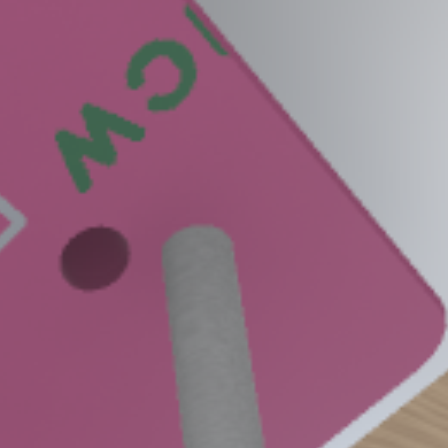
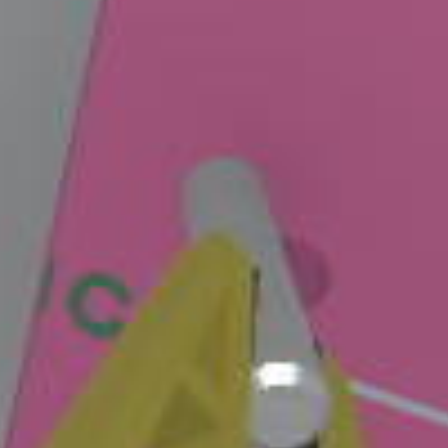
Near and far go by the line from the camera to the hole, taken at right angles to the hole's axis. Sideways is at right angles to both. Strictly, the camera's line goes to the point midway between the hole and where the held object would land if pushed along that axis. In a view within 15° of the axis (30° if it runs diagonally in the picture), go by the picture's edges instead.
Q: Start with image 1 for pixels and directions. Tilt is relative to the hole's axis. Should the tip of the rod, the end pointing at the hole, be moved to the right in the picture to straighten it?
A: No

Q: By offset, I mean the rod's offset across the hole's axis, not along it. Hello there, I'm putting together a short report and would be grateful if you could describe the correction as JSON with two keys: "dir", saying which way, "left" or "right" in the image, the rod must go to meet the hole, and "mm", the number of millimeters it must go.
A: {"dir": "left", "mm": 12.0}

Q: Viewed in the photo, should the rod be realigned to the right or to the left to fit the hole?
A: Left

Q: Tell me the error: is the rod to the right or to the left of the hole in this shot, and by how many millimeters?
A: To the right, 12.0 millimeters

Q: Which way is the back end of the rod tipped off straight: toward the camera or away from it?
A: The back end is tipped away from the camera.
